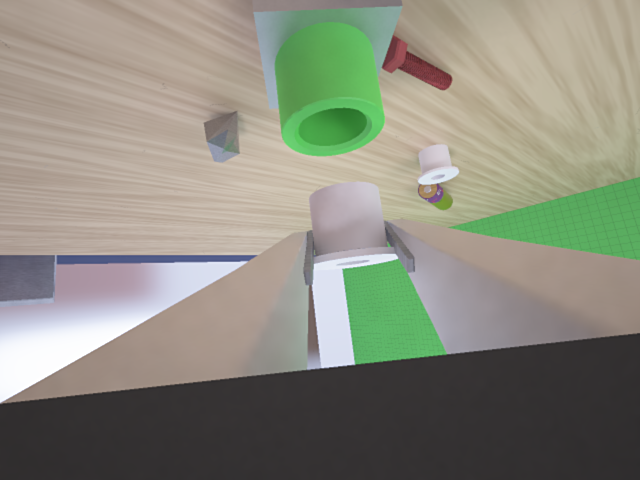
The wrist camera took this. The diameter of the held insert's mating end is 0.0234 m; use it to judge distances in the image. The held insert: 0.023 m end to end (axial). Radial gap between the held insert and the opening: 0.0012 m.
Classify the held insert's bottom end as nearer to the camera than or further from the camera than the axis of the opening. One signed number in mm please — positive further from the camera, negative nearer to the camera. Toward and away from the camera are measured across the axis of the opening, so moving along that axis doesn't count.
-6.3
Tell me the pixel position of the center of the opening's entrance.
(333, 132)
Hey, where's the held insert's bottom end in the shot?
(343, 195)
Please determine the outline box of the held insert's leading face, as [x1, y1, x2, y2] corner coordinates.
[309, 181, 378, 206]
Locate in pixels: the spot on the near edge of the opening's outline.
(330, 111)
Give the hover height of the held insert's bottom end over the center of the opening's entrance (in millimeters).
27.2
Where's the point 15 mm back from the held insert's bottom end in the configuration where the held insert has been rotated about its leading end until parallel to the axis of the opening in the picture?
(349, 239)
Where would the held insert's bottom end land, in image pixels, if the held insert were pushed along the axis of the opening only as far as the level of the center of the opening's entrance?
(333, 122)
